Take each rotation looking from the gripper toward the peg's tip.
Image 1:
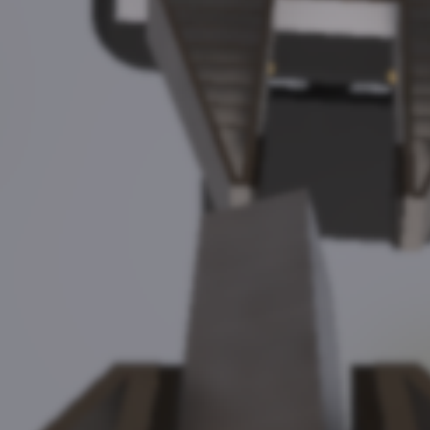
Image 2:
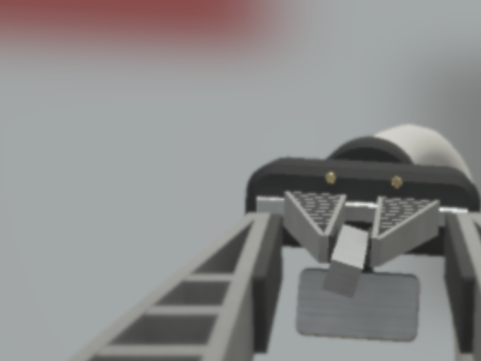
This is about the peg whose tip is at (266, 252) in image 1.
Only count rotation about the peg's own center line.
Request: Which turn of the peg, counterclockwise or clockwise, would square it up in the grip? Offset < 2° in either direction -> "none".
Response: Clockwise
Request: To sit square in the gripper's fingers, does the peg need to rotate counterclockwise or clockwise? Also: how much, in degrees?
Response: Clockwise, 14°
